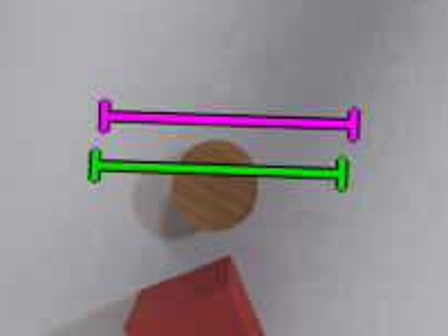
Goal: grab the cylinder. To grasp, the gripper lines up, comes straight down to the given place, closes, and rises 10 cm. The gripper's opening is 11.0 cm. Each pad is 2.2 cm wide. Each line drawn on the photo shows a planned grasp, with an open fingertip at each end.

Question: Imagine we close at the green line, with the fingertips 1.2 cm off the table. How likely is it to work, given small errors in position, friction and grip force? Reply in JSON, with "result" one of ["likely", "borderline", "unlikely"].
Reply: {"result": "likely"}
